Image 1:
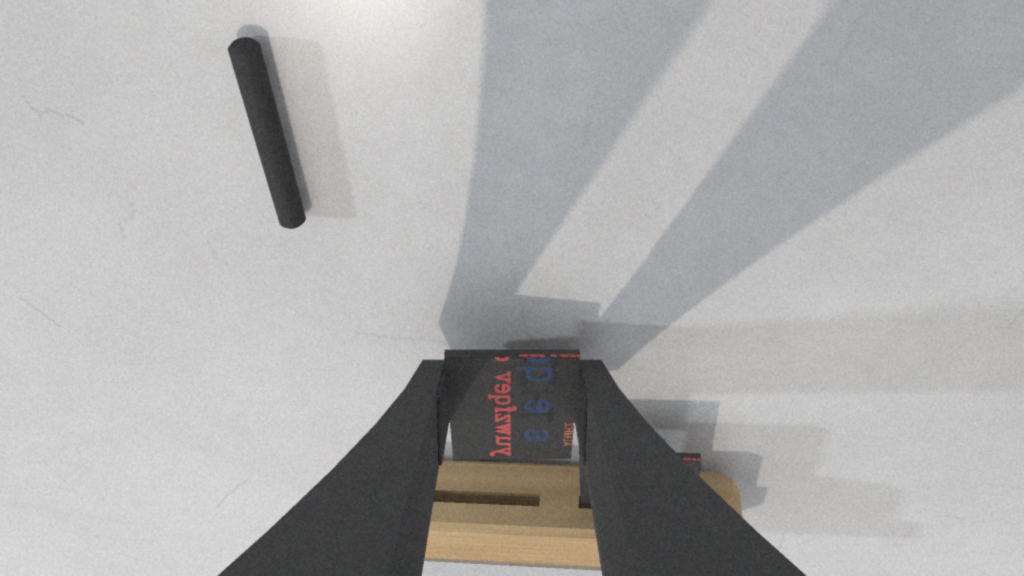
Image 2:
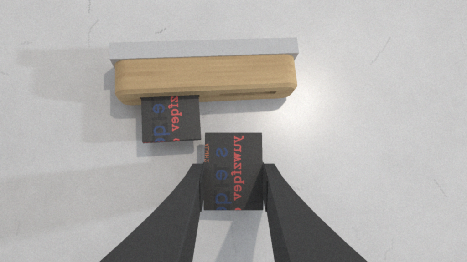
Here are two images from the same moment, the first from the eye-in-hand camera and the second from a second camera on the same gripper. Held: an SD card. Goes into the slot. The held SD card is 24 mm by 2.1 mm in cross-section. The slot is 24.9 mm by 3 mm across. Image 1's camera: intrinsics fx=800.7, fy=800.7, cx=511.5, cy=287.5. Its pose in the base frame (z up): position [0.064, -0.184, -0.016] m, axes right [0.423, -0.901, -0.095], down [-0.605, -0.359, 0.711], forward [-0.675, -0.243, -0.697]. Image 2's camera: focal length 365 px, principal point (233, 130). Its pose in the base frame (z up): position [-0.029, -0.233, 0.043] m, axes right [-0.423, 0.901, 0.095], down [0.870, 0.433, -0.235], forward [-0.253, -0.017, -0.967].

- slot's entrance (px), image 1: (483, 497)
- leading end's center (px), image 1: (511, 455)
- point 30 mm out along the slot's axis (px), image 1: (467, 417)
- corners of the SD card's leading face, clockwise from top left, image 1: (453, 450), (570, 450), (570, 459), (453, 459)
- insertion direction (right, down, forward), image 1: [0.08, 0.70, 0.71]
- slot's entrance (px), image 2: (247, 93)
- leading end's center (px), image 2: (233, 133)
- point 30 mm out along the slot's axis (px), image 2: (254, 161)
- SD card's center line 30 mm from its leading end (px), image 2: (233, 205)
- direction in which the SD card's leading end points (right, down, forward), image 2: [0.00, -0.97, 0.22]
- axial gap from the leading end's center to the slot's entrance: 17 mm
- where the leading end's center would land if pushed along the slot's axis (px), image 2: (230, 94)
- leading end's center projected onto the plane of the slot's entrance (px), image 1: (518, 498)
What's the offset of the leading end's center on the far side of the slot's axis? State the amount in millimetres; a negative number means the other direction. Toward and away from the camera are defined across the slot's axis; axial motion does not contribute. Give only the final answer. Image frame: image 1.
-2
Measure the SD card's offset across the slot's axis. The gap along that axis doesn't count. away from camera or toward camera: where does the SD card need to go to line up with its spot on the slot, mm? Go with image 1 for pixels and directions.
away from camera, 2 mm
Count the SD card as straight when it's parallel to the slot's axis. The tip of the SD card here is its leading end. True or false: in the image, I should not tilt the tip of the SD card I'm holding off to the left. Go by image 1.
True
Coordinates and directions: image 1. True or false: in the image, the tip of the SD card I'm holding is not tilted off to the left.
False
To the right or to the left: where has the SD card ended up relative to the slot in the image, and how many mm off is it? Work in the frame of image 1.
To the right, 7 mm
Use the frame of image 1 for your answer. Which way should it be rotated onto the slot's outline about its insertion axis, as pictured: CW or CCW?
CW
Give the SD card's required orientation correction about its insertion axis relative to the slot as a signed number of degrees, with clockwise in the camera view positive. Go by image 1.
5.5°
